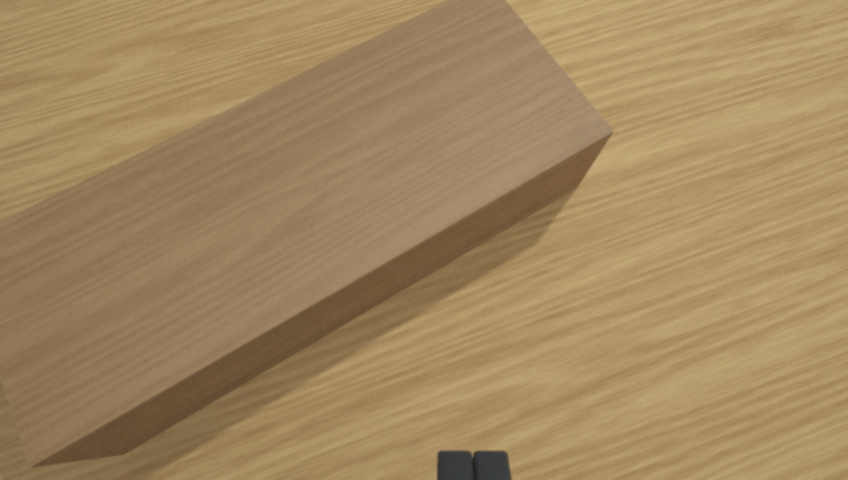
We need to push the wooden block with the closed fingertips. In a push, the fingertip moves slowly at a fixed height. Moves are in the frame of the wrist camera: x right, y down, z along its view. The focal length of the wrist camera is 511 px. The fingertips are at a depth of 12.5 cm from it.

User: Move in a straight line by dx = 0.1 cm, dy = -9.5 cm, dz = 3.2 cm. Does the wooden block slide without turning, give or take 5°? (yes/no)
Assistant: no

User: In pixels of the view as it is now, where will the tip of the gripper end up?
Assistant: (466, 111)

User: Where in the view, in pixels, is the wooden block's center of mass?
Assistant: (310, 211)

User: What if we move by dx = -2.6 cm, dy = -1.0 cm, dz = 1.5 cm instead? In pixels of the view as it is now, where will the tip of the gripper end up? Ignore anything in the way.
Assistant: (372, 404)
